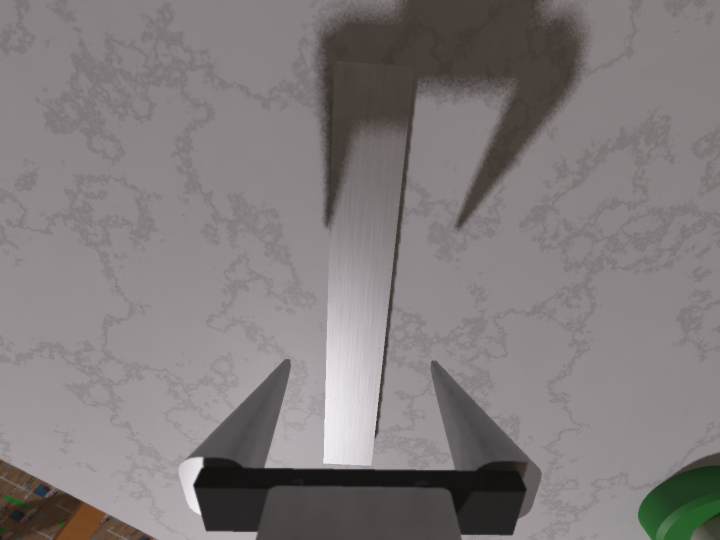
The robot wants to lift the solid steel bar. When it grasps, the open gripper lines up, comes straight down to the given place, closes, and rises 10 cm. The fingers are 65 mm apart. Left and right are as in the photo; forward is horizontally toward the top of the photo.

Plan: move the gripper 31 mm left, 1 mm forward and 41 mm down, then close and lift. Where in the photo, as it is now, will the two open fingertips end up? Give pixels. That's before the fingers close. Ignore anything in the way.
(252, 316) and (364, 317)

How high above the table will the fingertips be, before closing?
6 mm

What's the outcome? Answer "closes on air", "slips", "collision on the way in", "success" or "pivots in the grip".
collision on the way in
